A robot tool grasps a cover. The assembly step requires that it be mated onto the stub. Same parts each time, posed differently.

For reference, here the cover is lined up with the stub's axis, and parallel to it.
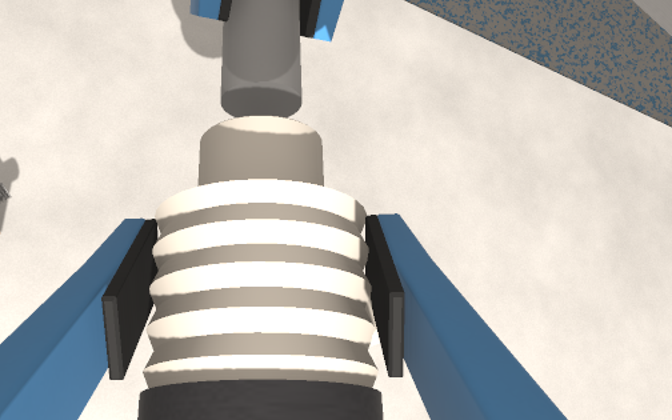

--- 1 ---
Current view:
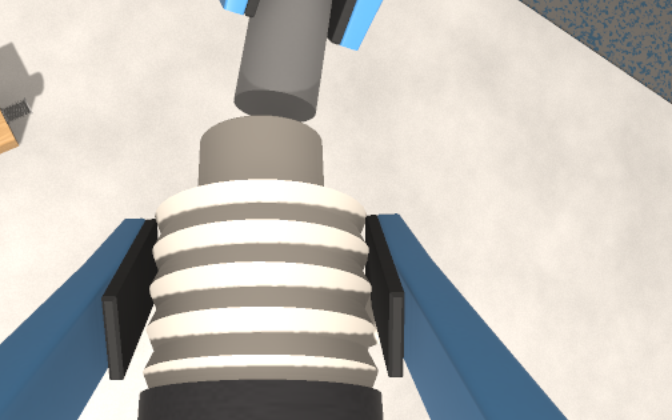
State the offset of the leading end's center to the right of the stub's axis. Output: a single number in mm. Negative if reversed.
-1.4
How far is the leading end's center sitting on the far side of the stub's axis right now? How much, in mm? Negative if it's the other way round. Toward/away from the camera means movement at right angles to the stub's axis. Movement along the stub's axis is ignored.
1.1
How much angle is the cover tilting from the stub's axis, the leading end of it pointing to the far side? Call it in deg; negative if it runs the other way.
8
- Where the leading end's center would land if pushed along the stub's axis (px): (267, 108)
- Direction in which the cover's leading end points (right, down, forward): [0.00, -0.89, 0.46]

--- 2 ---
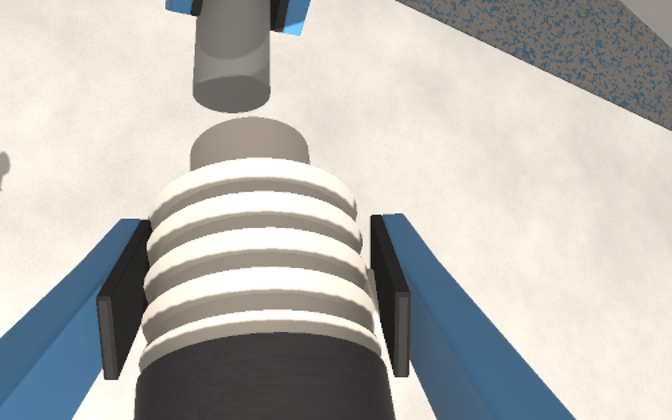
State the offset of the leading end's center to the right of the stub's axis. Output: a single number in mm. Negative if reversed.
4.0
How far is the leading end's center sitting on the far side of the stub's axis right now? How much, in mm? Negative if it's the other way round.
-0.3
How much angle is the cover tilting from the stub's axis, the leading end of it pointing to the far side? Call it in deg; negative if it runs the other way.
13
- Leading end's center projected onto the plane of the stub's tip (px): (250, 93)
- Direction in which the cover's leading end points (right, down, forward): [-0.06, -0.77, 0.64]

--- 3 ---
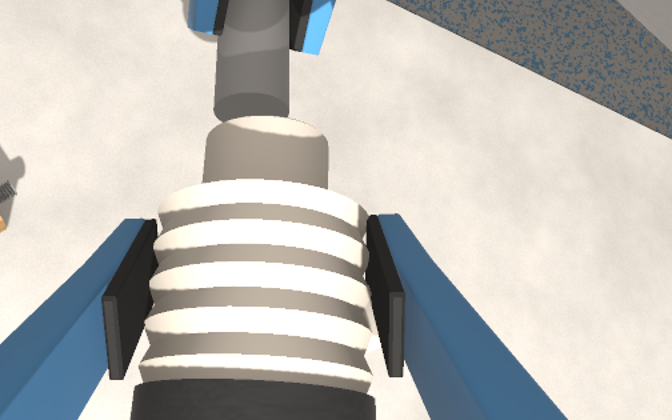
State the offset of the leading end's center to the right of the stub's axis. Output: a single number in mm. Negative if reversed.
3.4
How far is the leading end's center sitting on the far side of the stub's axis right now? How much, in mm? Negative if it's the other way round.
-10.2
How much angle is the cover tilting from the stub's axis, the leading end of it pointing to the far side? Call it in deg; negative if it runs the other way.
0
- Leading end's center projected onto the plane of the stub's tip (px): (268, 88)
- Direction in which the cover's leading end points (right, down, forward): [0.04, -0.89, 0.45]

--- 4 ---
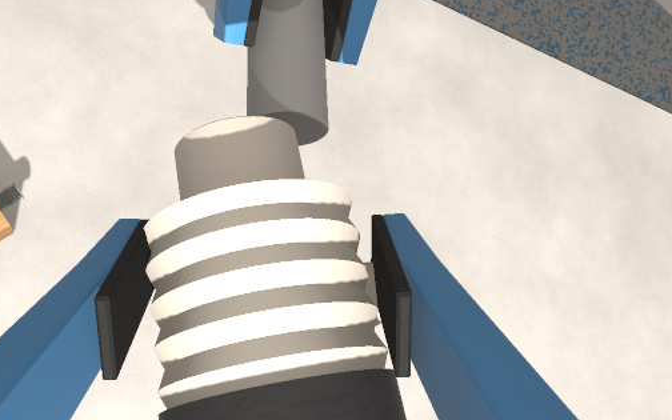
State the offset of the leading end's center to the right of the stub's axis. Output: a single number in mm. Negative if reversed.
-10.4
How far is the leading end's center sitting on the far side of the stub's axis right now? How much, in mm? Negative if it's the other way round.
-2.4
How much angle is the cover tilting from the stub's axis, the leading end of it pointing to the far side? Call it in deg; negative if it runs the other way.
1
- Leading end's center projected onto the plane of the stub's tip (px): (235, 124)
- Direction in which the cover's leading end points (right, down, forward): [-0.17, -0.89, 0.42]

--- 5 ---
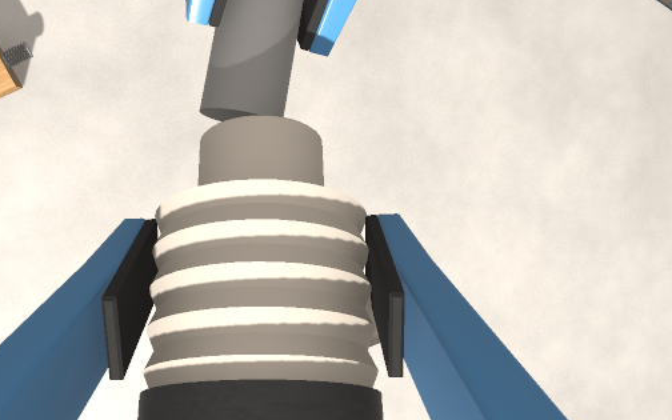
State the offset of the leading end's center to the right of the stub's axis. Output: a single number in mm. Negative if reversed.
4.8
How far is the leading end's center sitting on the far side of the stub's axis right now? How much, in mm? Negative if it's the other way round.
0.1
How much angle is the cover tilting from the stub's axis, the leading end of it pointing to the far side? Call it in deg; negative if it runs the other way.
19
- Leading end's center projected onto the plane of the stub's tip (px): (264, 123)
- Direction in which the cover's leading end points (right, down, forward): [0.00, -0.89, 0.46]

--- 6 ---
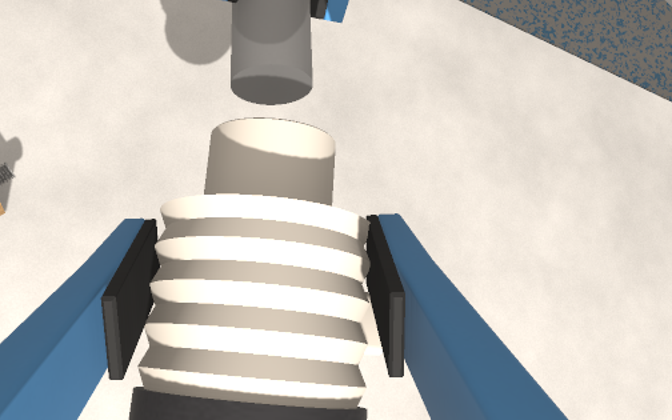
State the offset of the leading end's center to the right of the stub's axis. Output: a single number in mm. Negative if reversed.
0.2
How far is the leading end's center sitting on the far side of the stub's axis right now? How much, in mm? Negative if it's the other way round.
-0.3
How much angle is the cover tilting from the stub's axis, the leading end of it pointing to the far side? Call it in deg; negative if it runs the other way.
-6
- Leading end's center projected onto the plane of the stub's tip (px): (272, 85)
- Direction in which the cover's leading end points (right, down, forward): [0.09, -0.94, 0.32]

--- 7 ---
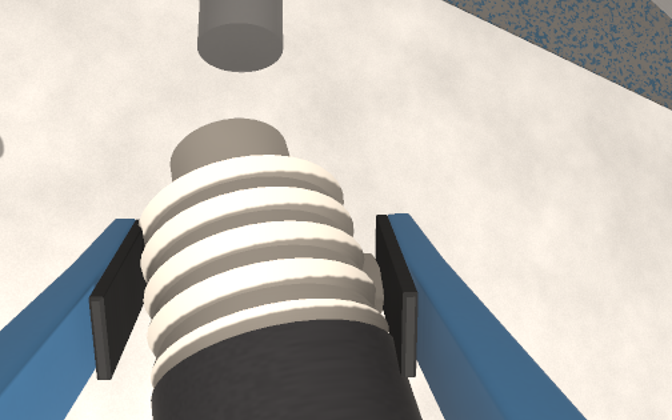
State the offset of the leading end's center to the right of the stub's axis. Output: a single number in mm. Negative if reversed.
-1.7
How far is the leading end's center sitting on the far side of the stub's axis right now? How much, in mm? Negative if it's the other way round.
15.9
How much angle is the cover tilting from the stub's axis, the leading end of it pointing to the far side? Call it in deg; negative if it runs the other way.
15
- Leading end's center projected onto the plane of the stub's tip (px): (230, 91)
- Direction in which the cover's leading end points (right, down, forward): [-0.20, -0.74, 0.64]
